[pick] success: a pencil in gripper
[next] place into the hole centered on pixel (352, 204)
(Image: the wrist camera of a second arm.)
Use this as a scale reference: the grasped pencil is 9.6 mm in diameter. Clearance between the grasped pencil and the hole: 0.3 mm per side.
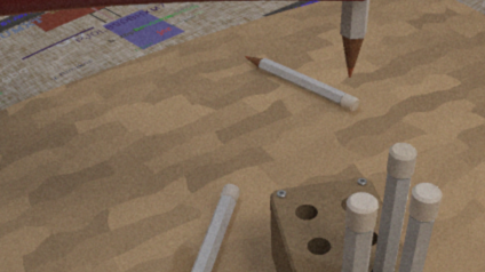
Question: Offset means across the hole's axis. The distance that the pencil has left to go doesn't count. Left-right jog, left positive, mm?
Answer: -5.5 mm

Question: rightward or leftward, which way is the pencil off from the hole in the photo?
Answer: leftward

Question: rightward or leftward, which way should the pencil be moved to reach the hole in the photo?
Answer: rightward

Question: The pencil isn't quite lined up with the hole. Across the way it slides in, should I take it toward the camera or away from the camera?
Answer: away

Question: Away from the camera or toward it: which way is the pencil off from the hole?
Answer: toward
